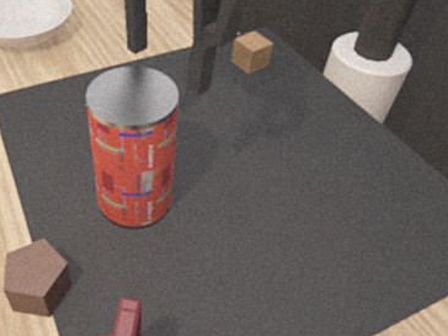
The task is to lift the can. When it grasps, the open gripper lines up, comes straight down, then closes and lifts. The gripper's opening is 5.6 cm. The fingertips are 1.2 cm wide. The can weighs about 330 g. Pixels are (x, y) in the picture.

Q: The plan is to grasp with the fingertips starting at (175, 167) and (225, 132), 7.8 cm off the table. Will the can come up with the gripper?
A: No
